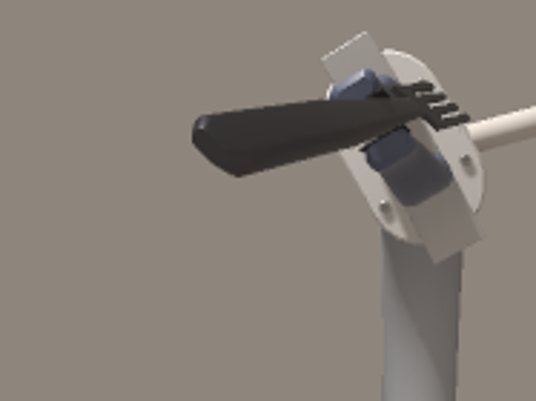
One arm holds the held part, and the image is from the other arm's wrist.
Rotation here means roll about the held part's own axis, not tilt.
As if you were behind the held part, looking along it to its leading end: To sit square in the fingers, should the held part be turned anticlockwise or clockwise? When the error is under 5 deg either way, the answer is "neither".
anticlockwise
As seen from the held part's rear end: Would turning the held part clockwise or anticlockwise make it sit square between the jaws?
anticlockwise
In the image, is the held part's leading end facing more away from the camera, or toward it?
toward
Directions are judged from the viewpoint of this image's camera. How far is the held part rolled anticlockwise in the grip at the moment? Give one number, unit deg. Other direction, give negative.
19
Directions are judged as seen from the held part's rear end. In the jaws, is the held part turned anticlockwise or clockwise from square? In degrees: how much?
19 deg clockwise
